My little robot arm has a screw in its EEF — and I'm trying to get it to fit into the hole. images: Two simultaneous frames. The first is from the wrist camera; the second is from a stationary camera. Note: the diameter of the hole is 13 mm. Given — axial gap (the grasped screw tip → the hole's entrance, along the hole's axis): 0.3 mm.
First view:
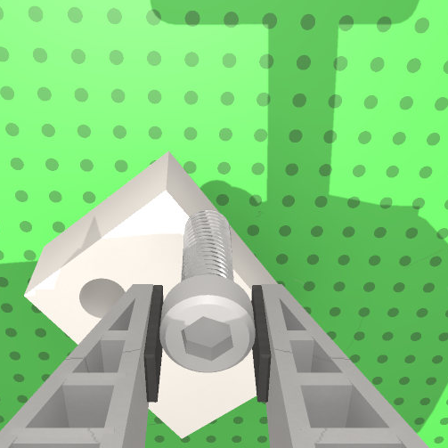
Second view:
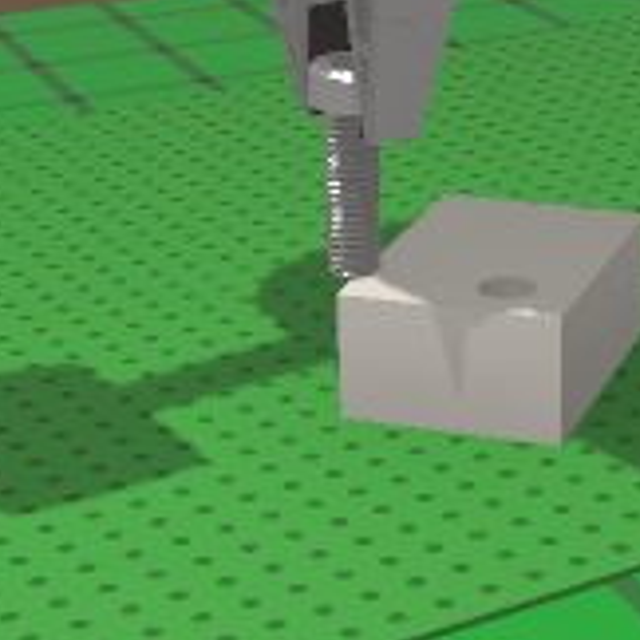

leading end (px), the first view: (207, 229)
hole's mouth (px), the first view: (103, 298)
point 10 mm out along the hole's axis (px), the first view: (98, 319)
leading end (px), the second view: (354, 269)
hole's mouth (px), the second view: (506, 287)
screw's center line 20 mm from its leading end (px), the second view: (353, 182)
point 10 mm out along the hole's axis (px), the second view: (506, 243)
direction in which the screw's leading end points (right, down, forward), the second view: [0.01, 0.94, 0.34]
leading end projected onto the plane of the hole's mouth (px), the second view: (354, 270)
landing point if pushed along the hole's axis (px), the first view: (207, 229)
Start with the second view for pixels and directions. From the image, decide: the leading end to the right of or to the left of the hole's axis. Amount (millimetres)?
33 mm left
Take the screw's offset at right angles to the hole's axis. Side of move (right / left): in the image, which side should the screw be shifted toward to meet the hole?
Right
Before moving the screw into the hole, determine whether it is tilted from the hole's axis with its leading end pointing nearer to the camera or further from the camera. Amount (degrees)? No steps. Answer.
1° further
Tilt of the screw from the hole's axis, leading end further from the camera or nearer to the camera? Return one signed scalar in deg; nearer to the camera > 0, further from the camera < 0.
-1
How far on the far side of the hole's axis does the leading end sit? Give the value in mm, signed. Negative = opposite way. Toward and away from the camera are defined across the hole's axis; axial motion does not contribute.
13
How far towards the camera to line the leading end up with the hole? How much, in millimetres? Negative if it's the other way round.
13
